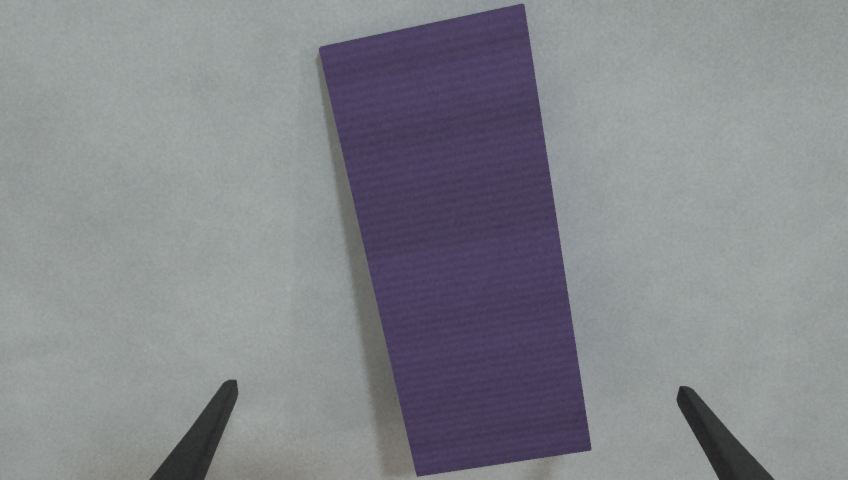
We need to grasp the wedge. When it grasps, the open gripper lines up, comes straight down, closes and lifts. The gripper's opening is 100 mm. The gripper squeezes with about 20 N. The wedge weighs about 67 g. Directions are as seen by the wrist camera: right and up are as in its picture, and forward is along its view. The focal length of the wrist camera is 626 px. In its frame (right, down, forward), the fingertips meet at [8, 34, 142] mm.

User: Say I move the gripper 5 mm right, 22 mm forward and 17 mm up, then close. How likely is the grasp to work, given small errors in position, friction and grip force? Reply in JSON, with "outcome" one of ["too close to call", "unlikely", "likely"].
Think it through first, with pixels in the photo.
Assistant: Open fingertips: [283, 300] and [664, 306]
Their height above the table: 9 mm
Way in: clear.
The fingers overlap it by 10 mm from their tips.
Width at the pads: 48 mm
Once gripped, the pads press on it about 10° from head-on.
Weight: about 67 g
Center of mass: [473, 302], 1 mm horizontally from the middle of where it's gripped
The pads can hold that.
Answer: {"outcome": "likely"}

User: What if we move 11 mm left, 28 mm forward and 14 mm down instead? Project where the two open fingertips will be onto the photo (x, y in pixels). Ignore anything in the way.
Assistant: [227, 413] and [594, 418]
